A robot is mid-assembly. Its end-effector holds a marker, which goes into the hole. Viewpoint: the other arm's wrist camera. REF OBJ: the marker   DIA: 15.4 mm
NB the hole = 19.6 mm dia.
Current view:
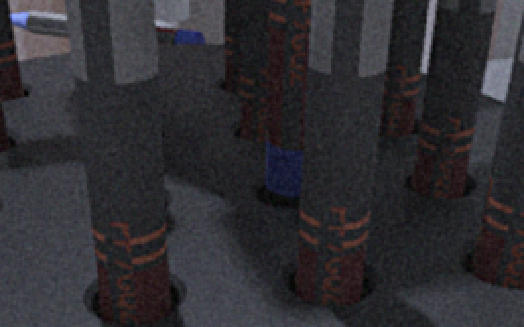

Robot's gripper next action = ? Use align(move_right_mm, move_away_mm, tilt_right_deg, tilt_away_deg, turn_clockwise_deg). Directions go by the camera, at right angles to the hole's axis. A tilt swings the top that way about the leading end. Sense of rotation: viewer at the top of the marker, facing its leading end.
align(-0.2, -1.8, 0, 0, 0)
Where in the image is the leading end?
(292, 186)
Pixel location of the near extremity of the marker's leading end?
(291, 197)
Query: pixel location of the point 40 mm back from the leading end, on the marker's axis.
(298, 48)
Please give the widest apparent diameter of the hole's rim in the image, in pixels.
68 px
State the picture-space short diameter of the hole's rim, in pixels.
31 px
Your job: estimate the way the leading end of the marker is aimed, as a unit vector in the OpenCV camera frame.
[-0.04, 0.85, 0.52]
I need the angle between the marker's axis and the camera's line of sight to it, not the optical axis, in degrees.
63°
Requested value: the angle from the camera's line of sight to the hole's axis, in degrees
63°
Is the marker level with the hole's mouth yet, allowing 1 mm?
Yes
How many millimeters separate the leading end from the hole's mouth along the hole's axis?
0.2 mm
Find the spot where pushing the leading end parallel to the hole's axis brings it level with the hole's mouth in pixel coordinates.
(291, 187)
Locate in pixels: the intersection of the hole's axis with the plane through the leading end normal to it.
(291, 189)
